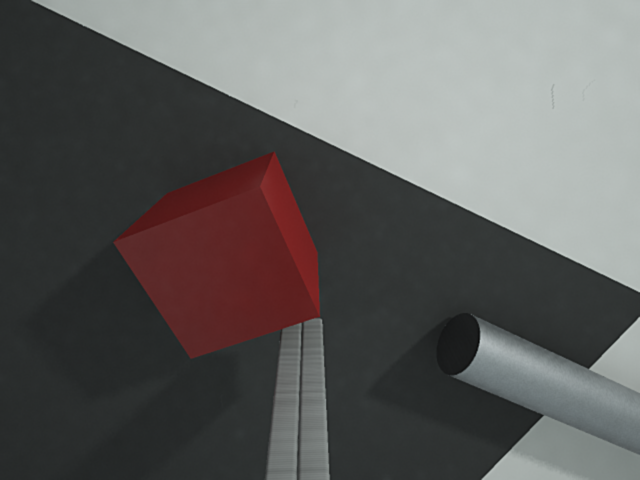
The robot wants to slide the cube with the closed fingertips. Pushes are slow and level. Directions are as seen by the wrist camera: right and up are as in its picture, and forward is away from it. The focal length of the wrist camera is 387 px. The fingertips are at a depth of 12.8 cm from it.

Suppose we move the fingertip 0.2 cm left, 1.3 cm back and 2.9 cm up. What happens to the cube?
It slides, and turns counterclockwise by about 40° (seen from above).

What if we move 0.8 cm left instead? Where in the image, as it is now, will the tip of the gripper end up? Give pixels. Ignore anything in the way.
(277, 348)

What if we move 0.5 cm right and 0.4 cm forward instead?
(317, 345)

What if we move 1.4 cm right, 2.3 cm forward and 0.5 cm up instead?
(340, 319)
